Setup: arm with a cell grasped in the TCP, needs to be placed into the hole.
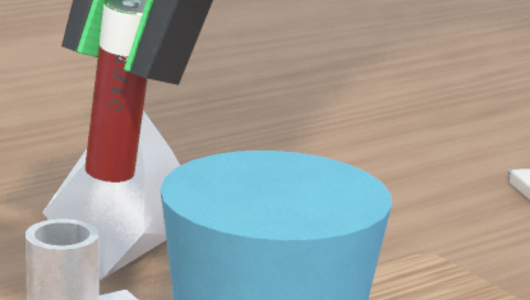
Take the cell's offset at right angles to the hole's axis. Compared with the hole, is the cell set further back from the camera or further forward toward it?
Further forward
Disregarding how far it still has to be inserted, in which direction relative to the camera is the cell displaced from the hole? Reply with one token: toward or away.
toward
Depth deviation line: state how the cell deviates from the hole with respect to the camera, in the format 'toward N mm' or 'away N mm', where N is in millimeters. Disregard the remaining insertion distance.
toward 10 mm
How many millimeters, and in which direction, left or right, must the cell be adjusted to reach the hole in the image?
14 mm, left
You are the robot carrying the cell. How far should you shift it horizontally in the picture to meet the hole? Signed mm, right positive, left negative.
-14 mm
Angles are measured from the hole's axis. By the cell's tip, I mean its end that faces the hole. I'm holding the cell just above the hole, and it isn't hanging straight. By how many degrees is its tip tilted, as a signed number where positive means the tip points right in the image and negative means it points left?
-6°
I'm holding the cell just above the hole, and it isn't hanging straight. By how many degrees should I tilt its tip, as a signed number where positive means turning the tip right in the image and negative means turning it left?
6°
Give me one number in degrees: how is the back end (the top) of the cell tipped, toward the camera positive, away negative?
+4°
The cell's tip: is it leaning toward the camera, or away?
away
